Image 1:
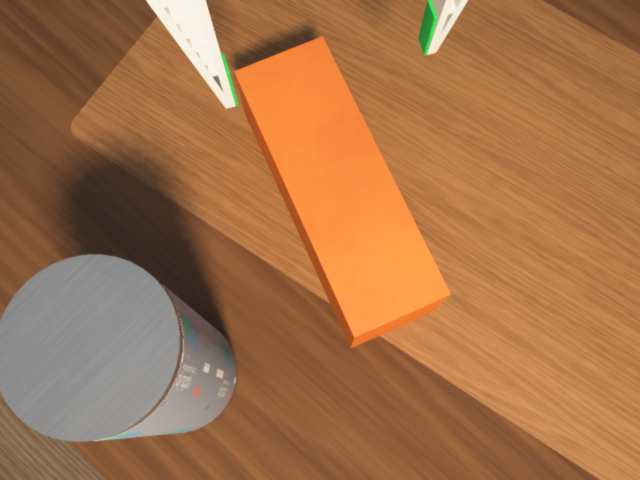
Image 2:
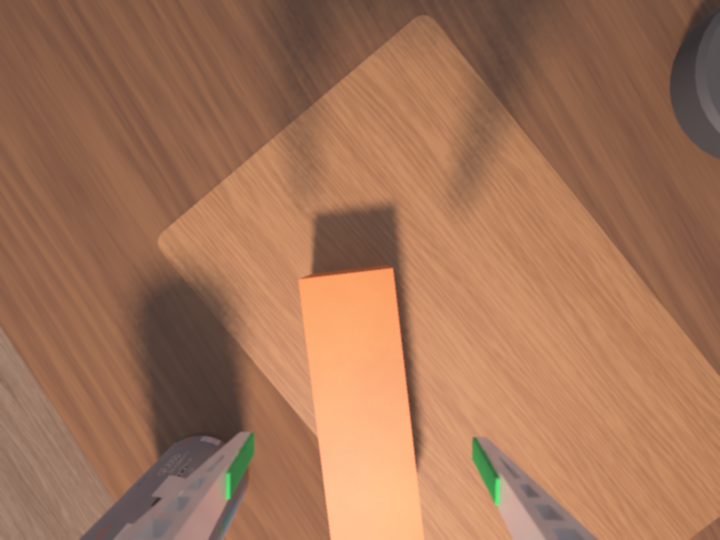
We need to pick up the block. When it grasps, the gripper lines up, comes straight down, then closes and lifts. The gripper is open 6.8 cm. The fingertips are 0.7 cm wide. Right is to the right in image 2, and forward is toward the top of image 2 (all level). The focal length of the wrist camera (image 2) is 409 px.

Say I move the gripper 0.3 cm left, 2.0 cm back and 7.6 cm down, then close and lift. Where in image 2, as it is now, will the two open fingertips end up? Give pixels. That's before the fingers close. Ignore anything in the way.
(290, 411) and (426, 413)

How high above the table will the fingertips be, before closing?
3.5 cm

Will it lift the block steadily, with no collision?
Yes

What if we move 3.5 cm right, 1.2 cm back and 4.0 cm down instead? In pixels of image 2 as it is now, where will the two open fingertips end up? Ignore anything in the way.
(366, 426) and (531, 429)

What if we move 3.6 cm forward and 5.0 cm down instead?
(285, 307) and (442, 310)
